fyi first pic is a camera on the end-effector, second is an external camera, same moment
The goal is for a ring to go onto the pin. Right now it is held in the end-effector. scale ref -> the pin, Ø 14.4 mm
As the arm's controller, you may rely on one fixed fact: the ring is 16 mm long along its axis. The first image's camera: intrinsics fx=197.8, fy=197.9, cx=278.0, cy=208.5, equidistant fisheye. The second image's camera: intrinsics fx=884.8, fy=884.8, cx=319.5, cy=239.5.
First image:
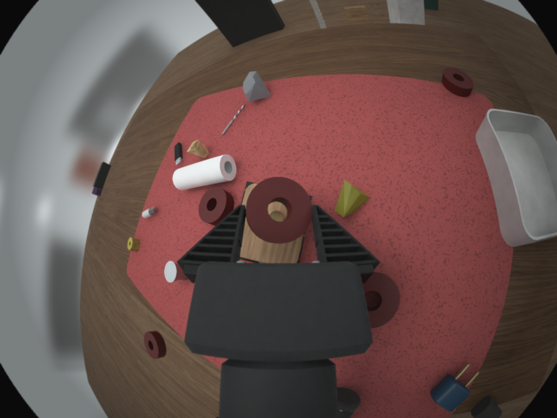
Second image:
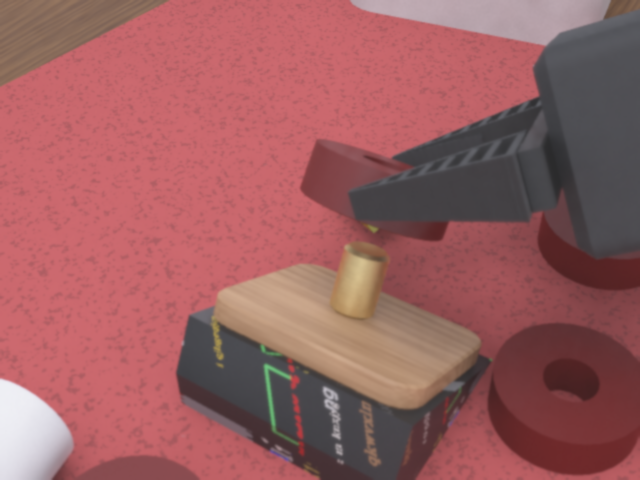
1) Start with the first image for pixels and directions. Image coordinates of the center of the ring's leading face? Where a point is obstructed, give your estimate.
(276,212)

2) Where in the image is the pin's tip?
(275,218)

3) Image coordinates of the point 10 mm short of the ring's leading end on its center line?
(278,210)

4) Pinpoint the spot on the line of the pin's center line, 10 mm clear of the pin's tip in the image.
(276,215)

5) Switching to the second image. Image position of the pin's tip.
(368,248)

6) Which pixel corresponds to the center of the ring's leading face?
(371,213)

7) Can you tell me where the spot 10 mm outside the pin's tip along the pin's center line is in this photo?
(377,218)

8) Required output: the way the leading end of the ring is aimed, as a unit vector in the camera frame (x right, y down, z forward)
[-0.33, 0.92, 0.20]

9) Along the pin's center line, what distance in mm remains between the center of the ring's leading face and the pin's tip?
11.1 mm

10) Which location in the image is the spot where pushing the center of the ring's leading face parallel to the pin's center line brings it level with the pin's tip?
(361,246)

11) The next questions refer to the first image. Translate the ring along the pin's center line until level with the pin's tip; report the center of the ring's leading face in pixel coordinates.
(275,215)

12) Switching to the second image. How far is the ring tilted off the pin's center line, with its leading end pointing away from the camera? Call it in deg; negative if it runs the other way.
-5.5

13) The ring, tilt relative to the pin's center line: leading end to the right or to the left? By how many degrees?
4.1 degrees left

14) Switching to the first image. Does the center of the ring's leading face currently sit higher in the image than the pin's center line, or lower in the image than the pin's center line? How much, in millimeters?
2.2 mm higher

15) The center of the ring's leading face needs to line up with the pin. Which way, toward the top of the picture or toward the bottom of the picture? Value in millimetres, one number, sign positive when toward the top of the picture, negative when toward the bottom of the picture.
-2.2

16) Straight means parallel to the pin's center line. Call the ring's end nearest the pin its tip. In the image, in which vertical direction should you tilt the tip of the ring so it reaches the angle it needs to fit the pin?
Down

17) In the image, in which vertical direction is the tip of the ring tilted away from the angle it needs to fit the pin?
Up
